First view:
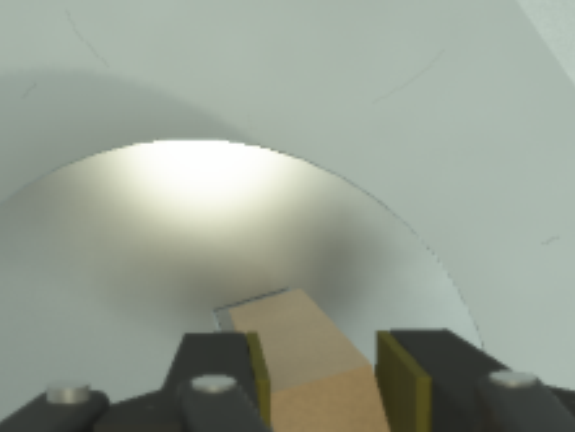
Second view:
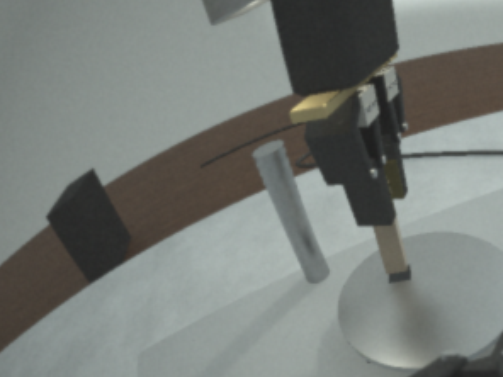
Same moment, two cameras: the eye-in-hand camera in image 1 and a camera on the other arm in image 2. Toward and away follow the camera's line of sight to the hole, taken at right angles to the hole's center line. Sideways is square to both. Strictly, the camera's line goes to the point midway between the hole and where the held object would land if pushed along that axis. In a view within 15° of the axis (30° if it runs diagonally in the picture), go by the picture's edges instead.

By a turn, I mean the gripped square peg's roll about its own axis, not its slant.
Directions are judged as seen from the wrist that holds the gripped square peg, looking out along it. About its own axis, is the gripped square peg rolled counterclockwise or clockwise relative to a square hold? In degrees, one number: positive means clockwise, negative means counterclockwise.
-15

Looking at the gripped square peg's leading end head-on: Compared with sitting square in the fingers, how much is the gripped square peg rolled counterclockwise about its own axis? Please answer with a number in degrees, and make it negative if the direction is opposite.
-15

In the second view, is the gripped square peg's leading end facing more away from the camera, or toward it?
Away
